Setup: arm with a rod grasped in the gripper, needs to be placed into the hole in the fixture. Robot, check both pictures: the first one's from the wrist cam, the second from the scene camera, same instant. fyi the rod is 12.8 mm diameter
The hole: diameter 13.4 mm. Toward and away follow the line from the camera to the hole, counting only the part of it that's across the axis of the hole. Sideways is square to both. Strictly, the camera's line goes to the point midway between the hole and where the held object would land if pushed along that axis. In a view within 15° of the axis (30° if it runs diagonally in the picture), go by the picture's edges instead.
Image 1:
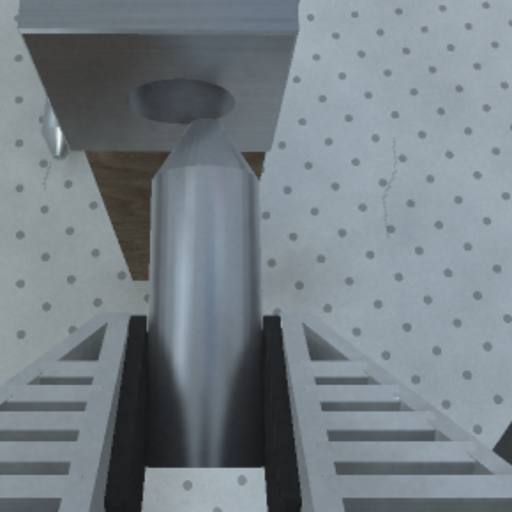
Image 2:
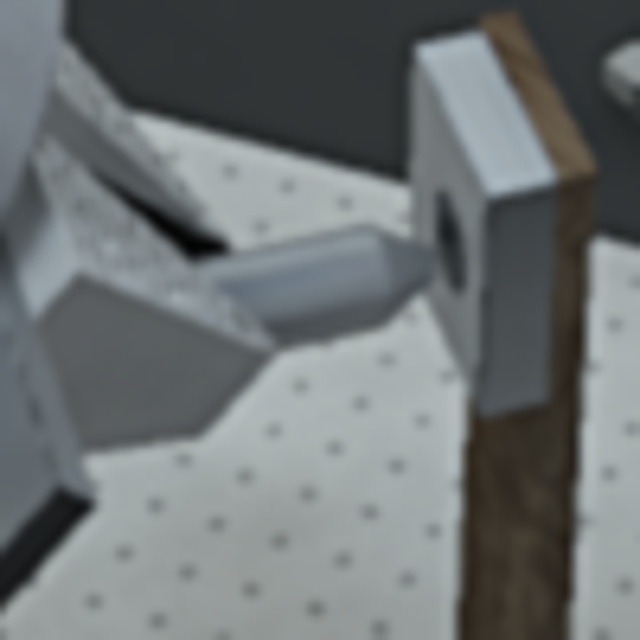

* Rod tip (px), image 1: [205, 124]
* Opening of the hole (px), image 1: [181, 102]
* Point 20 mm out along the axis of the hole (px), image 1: [179, 261]
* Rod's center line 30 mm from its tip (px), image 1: [205, 375]
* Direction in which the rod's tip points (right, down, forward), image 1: [0.00, -0.94, 0.33]
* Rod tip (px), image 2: [435, 262]
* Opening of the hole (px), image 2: [450, 242]
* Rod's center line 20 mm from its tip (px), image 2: [279, 297]
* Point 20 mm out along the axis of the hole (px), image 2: [295, 278]
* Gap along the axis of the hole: 3.0 mm
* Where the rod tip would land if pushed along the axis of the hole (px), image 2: [457, 256]
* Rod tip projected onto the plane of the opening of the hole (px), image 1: [205, 102]
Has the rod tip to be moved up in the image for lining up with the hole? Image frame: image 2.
Yes
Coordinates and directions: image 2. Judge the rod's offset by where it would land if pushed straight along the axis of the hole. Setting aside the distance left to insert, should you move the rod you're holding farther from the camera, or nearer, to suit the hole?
Farther
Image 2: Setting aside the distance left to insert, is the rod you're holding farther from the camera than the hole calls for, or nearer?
Nearer
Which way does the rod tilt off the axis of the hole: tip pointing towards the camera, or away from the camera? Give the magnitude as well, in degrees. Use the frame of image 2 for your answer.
0°
